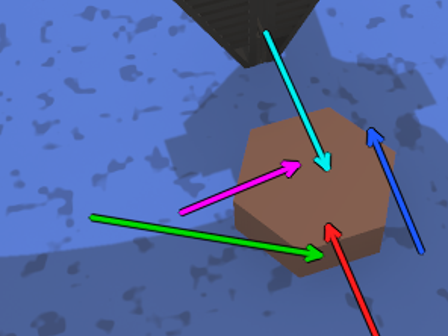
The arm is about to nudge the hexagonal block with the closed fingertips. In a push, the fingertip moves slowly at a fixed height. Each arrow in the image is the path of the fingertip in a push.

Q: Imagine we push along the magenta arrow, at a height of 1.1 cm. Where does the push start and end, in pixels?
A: From (181, 212) to (297, 164)

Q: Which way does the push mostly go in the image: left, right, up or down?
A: right

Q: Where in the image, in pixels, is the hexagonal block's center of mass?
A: (314, 190)

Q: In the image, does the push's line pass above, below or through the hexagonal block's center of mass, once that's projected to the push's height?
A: Above it

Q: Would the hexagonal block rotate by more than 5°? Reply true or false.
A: true
